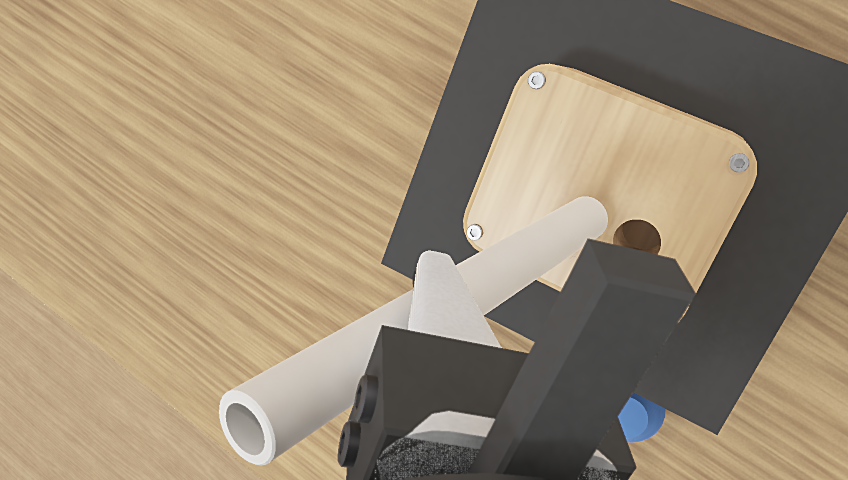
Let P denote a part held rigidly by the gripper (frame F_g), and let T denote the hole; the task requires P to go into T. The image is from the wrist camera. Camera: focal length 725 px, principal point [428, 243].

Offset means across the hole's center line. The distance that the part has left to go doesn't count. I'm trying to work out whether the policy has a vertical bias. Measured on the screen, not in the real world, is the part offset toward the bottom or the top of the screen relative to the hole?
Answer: Top
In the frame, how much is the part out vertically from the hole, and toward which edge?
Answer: 6.4 mm, toward the top edge
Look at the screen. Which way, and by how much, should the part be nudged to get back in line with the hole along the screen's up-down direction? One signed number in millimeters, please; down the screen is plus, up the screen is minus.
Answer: +6.4 mm
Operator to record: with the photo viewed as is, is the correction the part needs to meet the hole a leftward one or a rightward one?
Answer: Rightward
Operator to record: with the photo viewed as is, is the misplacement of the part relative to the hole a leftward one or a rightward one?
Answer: Leftward
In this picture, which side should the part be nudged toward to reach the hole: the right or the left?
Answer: It should be nudged toward the right.
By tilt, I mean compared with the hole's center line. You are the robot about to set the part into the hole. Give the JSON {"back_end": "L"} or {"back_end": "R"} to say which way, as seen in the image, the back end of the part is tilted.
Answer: {"back_end": "L"}
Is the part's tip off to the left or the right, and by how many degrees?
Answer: The right, 14°
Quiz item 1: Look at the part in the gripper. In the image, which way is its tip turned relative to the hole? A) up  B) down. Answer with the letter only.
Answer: A
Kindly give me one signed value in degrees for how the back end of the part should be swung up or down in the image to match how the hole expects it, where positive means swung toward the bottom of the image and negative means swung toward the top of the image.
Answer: -7°
